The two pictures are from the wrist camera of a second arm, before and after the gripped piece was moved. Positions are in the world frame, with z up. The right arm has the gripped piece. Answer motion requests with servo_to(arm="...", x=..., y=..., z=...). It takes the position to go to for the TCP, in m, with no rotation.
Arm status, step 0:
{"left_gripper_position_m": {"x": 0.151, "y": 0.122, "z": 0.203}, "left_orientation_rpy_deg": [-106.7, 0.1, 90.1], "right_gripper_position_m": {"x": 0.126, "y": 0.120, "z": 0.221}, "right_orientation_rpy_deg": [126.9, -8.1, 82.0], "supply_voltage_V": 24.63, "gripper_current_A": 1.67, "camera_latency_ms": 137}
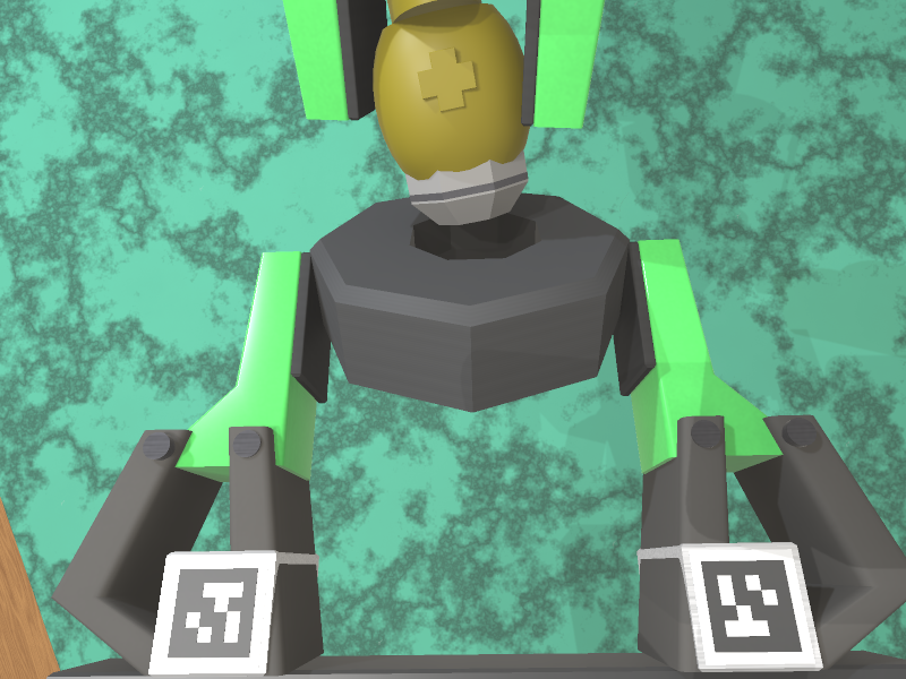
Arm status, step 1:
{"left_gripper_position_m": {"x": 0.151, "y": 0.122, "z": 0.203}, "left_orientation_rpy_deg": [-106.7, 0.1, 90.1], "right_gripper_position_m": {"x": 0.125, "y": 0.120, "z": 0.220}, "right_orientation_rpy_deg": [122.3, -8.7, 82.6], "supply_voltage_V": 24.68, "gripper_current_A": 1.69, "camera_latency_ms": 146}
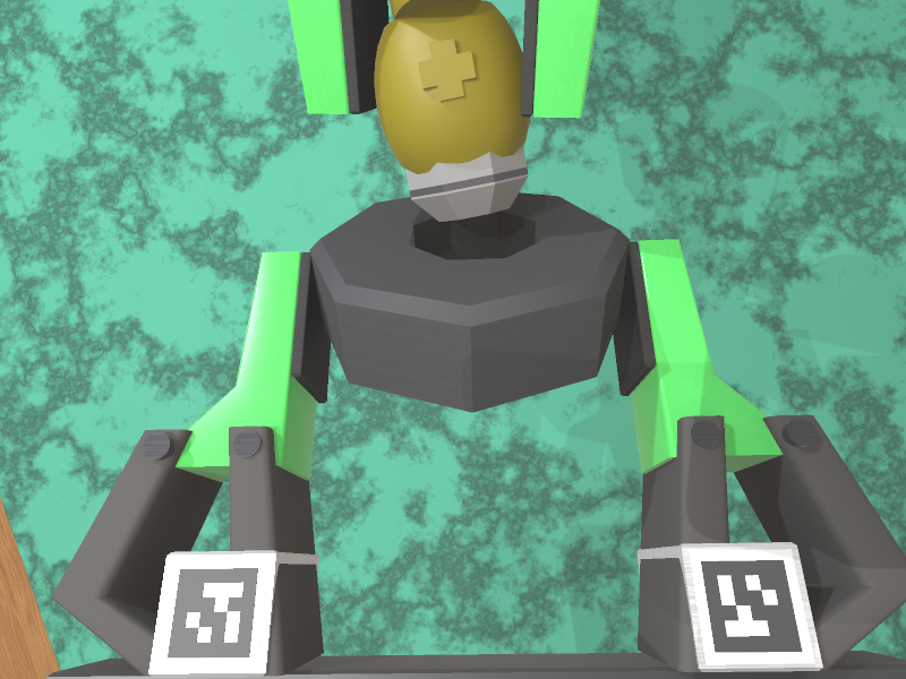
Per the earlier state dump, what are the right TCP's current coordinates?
{"x": 0.125, "y": 0.120, "z": 0.220}
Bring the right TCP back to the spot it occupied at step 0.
servo_to(arm="right", x=0.126, y=0.120, z=0.221)
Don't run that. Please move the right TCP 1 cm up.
servo_to(arm="right", x=0.125, y=0.120, z=0.230)
